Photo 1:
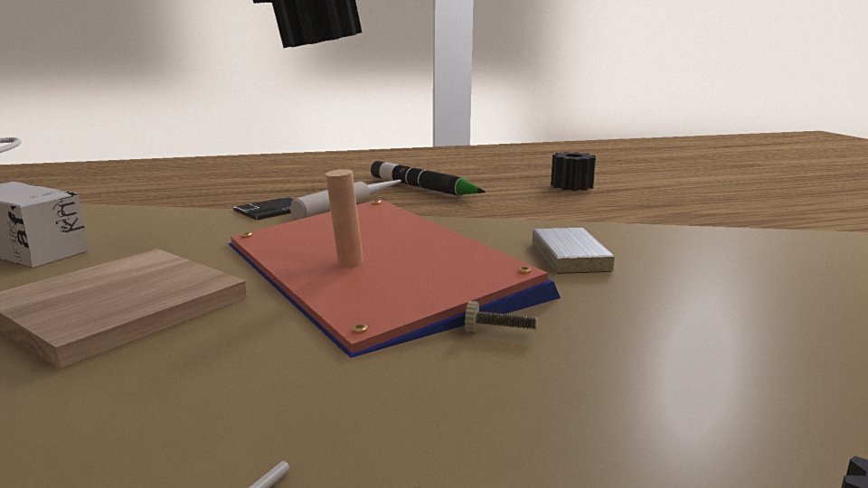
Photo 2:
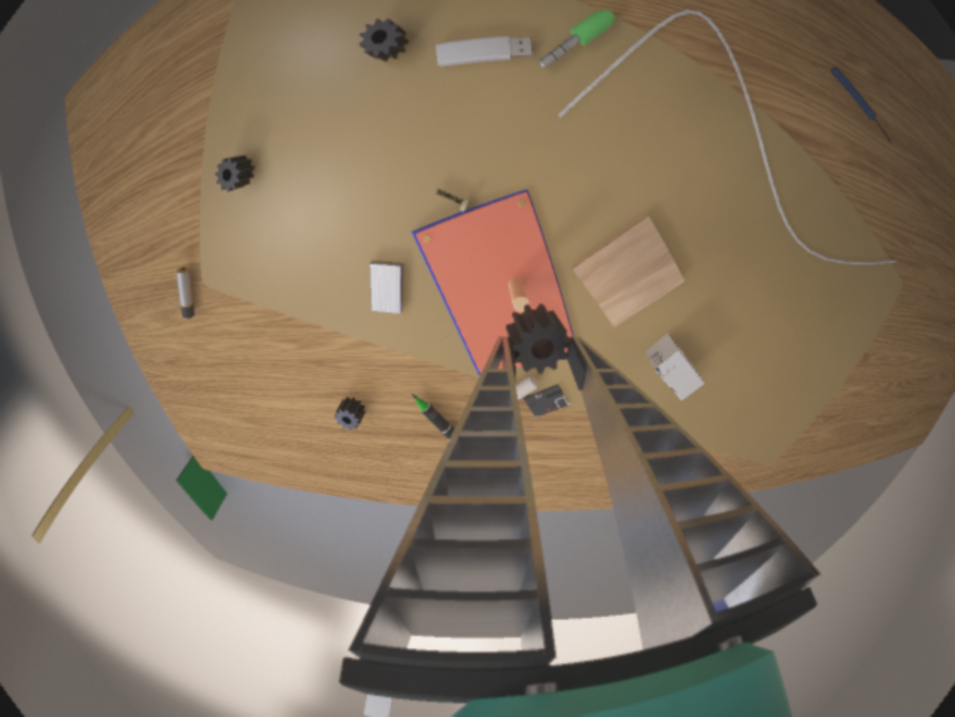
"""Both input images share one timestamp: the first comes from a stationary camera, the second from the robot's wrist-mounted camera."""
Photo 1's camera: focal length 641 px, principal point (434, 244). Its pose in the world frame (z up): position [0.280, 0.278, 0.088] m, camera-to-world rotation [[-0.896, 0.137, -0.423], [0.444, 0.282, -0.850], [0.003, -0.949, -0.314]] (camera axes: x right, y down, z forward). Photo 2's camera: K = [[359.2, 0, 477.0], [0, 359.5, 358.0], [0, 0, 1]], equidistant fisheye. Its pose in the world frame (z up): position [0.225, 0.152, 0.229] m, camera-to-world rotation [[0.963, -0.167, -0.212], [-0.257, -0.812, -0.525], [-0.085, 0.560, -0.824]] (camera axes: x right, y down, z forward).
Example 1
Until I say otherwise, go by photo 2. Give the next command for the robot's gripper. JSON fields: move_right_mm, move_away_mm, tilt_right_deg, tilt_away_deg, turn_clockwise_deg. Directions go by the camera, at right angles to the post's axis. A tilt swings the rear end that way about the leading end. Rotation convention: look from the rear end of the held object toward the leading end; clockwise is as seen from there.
{"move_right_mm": -2.3, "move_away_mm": 7.7, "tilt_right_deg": -5, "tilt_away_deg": -2, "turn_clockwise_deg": 0}
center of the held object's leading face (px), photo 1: (322, 40)
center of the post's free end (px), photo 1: (339, 172)
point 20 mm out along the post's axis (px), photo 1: (331, 116)
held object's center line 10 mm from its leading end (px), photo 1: (315, 7)
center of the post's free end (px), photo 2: (521, 304)
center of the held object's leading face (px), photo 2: (532, 328)
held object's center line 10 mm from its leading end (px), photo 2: (537, 339)
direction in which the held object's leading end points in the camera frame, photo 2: [-0.10, -0.54, 0.84]
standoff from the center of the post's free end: 45 mm
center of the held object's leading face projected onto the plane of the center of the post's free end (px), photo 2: (521, 291)
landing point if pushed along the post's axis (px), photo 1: (340, 178)
